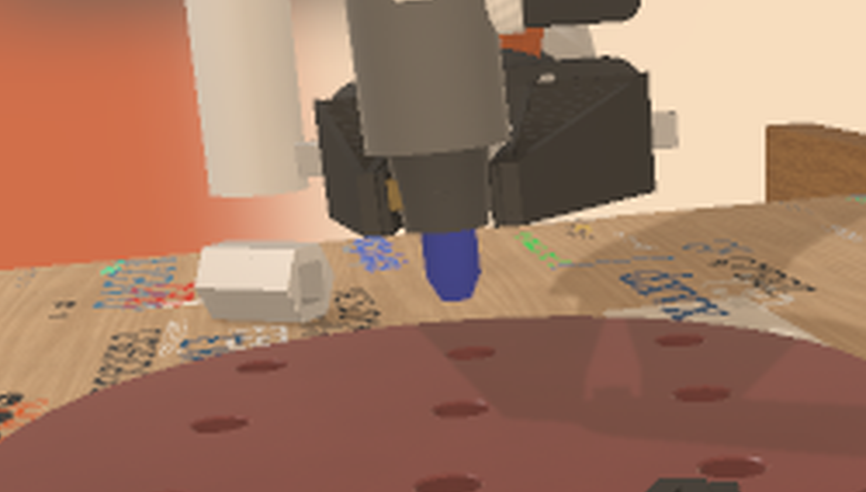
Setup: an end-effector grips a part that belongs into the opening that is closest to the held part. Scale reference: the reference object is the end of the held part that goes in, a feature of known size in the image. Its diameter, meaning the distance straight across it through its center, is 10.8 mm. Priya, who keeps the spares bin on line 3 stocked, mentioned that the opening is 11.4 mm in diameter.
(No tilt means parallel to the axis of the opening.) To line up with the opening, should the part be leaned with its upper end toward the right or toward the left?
Its upper end should be leaned toward the right.
